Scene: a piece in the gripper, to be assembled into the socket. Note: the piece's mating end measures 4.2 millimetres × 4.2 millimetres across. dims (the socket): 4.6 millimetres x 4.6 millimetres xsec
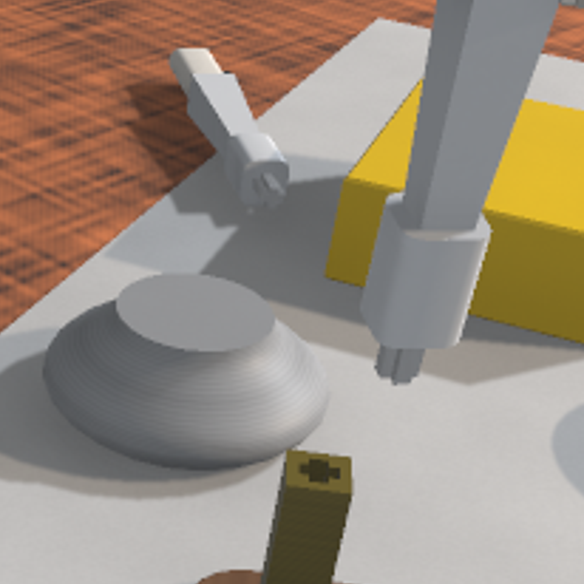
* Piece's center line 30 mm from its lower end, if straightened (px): [460, 104]
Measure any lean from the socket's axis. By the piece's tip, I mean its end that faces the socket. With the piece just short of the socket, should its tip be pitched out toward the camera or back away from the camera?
Out toward the camera
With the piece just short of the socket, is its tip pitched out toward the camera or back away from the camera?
Back away from the camera
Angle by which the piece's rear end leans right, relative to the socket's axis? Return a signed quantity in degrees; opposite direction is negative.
+1
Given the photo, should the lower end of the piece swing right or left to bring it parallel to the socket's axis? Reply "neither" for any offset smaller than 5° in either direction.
neither
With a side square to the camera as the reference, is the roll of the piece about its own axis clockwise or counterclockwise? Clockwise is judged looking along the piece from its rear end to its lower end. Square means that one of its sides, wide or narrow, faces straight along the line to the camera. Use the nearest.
Counterclockwise
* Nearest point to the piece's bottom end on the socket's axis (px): [342, 365]
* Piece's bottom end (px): [395, 373]
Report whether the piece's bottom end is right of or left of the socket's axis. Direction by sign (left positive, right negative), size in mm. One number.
-5.7
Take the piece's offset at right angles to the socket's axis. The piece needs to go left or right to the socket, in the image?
Left
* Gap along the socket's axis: 13.9 mm
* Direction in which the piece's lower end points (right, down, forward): [-0.04, 0.75, 0.67]
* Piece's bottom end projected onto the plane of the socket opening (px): [370, 479]
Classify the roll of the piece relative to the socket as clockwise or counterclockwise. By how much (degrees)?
Hard to tell from this view: probably between 4° counterclockwise and 36° counterclockwise. A closer look or another angle would help.
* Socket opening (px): [319, 471]
